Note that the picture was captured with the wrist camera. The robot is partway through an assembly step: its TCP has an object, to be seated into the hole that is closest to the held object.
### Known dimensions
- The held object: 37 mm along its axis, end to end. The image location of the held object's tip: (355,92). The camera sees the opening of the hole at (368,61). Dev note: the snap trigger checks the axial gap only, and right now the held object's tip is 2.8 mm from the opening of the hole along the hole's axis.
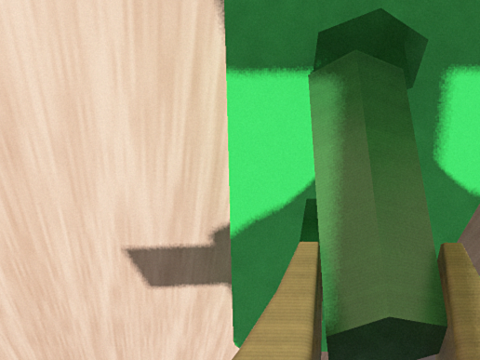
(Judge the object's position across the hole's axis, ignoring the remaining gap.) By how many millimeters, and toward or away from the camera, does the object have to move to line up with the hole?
2.4 mm toward the camera.

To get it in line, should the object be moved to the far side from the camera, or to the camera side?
To the camera side, 2.4 mm.

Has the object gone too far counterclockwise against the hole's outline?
Yes

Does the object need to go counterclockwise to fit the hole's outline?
No

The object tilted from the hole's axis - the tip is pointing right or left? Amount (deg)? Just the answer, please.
1° right

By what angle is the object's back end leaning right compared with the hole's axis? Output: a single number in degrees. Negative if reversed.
-1

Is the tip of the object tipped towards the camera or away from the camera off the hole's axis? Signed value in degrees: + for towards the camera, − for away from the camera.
-1

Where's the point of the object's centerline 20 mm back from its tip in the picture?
(370,215)

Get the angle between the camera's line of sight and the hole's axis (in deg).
43

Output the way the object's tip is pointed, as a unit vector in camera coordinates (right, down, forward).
[-0.08, -0.87, 0.48]

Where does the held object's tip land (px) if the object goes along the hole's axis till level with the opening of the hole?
(353,77)

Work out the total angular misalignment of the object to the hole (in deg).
1
